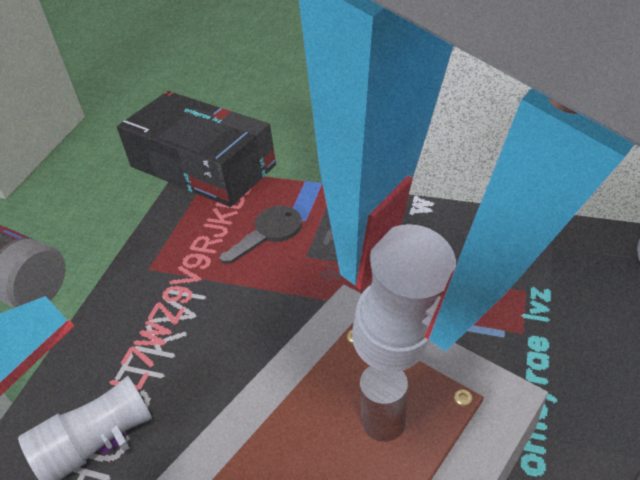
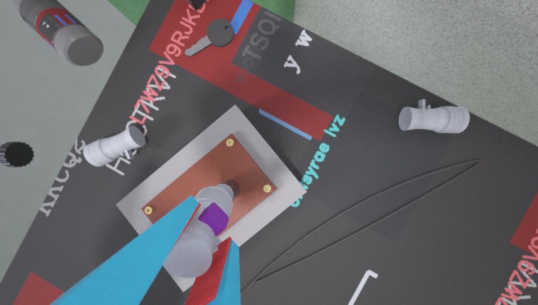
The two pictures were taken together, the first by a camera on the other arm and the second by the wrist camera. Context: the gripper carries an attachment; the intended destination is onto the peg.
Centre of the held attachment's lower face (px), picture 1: [389, 336]
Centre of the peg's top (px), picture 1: [383, 382]
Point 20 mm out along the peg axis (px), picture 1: [383, 345]
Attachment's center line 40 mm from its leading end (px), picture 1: [410, 269]
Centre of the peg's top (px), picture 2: [222, 194]
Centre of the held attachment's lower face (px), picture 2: [213, 203]
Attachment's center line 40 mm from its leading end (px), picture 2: [190, 248]
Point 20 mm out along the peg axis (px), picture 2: [214, 200]
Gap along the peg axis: 25 mm
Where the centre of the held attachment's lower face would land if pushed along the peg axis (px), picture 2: [224, 195]
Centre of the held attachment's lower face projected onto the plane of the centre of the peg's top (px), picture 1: [388, 383]
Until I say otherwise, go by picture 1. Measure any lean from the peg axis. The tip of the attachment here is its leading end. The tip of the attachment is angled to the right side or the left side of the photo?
It is angled to the left side.
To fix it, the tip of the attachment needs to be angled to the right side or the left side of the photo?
It needs to be angled to the right side.
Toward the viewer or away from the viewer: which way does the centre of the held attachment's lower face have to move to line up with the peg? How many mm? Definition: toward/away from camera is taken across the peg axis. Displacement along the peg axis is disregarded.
0 mm
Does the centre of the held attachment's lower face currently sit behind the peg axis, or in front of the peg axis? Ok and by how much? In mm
0 mm
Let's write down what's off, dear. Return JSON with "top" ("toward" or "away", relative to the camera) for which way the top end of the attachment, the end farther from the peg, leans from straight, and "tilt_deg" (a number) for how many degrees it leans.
{"top": "toward", "tilt_deg": 13}
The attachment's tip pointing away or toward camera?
away
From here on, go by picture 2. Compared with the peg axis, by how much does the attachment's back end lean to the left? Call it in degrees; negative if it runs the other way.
-3
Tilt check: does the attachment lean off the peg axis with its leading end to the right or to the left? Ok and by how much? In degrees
Left, 3°
